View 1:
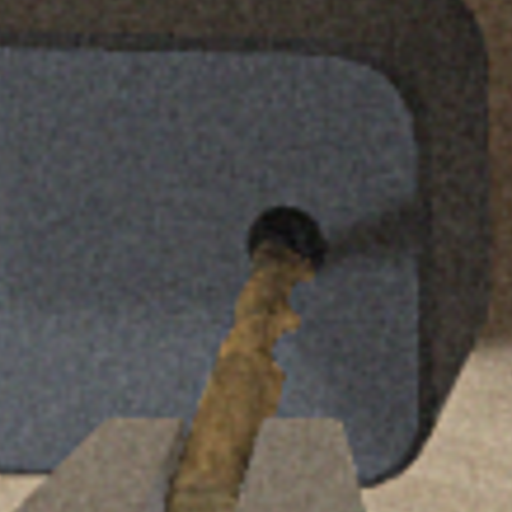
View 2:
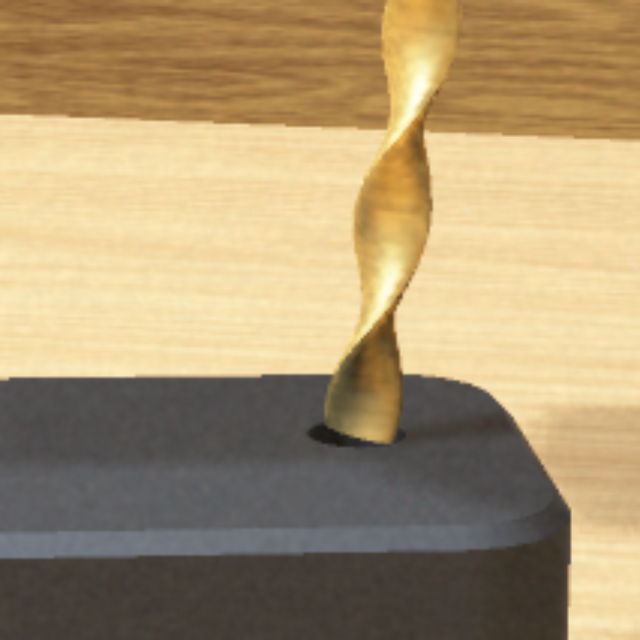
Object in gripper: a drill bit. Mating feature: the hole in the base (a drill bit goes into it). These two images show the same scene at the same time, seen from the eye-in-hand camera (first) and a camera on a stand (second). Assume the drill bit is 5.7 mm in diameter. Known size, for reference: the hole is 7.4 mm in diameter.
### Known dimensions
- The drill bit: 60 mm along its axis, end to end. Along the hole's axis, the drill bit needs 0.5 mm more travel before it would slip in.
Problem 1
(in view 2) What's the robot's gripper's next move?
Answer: Tilt the drill bit's rear end 7.3 degrees left, pivoting on its leading end. Move the drill bit 1 mm to the far side. Then guide it straight in.
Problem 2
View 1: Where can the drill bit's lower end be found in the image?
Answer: x=285, y=262
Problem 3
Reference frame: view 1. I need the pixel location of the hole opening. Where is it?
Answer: x=285, y=245
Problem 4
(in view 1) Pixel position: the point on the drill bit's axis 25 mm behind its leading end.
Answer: x=257, y=349
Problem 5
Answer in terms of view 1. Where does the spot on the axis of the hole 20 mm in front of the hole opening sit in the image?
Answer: x=233, y=308
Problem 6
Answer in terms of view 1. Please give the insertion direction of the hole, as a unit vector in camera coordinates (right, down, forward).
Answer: [0.13, -0.35, 0.93]
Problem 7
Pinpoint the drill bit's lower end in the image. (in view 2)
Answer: x=359, y=433
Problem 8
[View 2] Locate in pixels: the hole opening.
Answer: x=356, y=433
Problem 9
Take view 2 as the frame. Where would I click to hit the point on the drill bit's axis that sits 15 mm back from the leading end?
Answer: x=389, y=235
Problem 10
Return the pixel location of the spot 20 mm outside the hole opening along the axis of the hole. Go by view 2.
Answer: x=362, y=167
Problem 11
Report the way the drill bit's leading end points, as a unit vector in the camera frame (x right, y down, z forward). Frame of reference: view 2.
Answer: [-0.14, 0.97, 0.22]
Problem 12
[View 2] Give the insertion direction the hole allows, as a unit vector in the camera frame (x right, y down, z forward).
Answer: [-0.02, 0.98, 0.22]
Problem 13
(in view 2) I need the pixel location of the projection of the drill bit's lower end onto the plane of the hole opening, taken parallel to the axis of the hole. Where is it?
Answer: x=359, y=439
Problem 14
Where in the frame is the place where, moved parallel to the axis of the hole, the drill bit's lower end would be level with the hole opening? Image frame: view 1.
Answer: x=286, y=260
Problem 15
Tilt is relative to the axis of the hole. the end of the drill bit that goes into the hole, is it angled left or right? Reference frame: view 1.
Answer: left
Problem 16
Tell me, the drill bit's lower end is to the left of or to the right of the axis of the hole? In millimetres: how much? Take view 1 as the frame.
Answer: 0 mm
